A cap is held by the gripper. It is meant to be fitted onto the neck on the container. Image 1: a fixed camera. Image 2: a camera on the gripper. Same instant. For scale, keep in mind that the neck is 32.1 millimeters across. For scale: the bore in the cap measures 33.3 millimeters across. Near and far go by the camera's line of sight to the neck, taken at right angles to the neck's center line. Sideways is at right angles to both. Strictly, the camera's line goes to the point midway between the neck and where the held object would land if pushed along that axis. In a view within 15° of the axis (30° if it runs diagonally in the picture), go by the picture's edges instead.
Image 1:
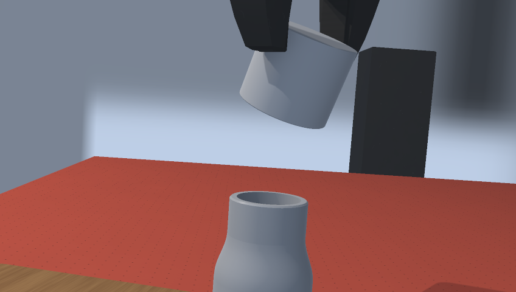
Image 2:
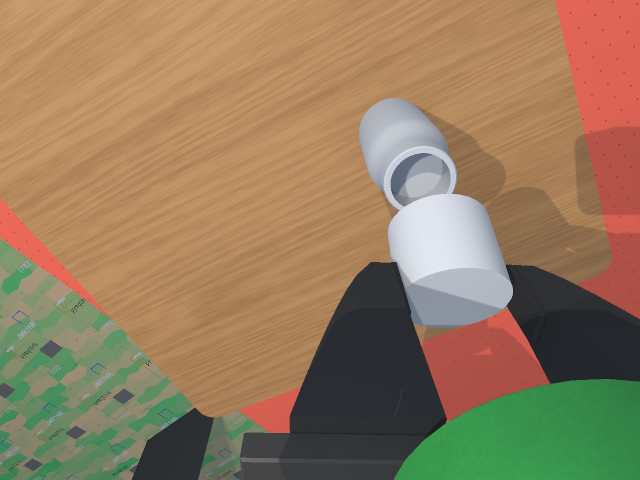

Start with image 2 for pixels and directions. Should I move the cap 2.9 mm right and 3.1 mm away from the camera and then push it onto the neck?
Not yet. That move goes the wrong way. Tilt the cap's rear end 11° right and 19° towards the camera, pivoting on its leading end. Move the cap 2.9 mm right and 3.1 mm towards the camera. Then push it straight on.
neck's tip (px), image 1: [268, 198]
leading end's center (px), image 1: [282, 108]
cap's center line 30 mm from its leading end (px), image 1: [311, 36]
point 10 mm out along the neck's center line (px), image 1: [270, 173]
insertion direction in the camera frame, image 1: [-0.07, 0.99, 0.09]
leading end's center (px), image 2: [437, 228]
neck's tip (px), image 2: [420, 182]
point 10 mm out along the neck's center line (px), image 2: [425, 190]
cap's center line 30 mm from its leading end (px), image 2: [453, 298]
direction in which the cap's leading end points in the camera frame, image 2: [0.00, -0.77, 0.64]
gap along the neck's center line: 36.7 mm
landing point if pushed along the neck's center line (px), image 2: [417, 191]
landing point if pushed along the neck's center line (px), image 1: [275, 200]
